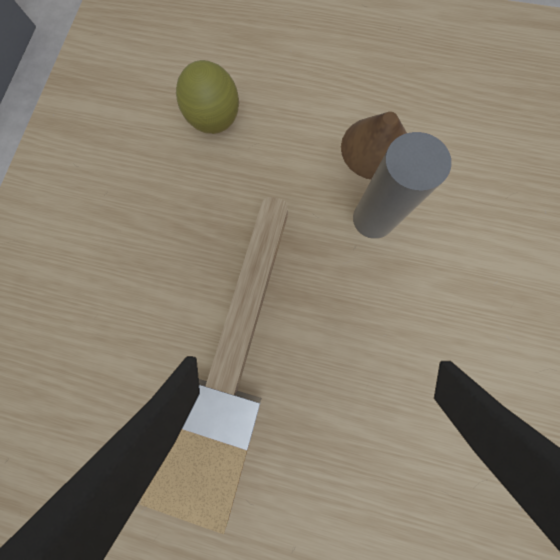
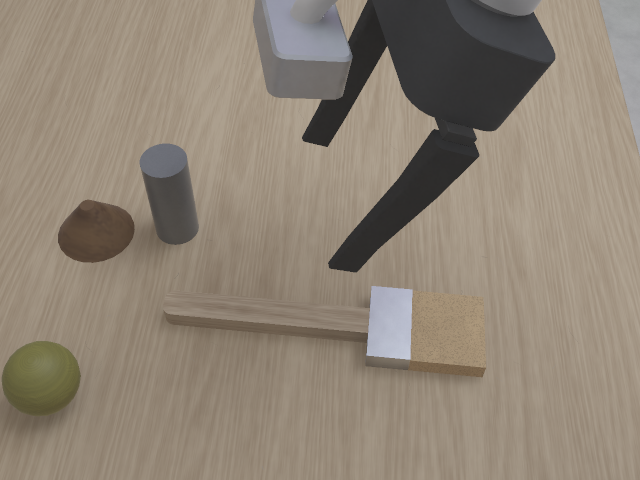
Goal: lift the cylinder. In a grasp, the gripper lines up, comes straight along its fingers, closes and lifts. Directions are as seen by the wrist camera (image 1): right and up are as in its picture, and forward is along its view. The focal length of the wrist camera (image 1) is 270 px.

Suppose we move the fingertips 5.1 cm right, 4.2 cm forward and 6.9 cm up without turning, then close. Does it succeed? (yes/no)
no

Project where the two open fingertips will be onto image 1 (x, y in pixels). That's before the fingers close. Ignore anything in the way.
(311, 227) and (485, 226)

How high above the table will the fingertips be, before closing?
3.6 cm

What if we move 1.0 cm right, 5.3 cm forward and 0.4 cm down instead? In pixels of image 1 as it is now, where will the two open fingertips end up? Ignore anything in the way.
(241, 351) and (401, 354)

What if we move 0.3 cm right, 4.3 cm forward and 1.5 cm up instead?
(226, 322) and (396, 324)

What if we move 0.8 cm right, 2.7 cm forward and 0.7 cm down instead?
(230, 371) and (422, 375)

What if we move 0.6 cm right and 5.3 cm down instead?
(212, 506) and (450, 515)

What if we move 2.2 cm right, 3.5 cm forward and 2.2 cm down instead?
(259, 394) and (439, 398)
